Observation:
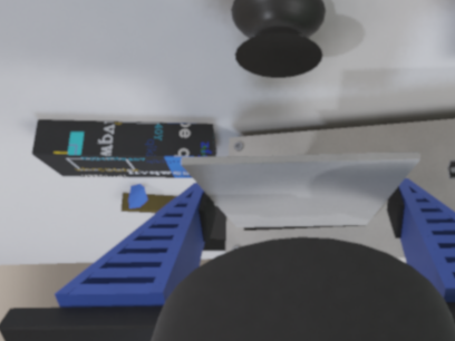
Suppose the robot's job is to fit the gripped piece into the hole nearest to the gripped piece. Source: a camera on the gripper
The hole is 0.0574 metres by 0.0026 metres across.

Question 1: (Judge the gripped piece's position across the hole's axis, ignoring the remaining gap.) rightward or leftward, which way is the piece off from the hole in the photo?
rightward
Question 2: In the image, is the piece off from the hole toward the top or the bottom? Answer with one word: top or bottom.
bottom
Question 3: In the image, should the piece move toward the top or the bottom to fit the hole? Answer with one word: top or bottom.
top
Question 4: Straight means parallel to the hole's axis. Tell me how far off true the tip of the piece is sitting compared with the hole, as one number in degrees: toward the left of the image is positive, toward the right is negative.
9.2°
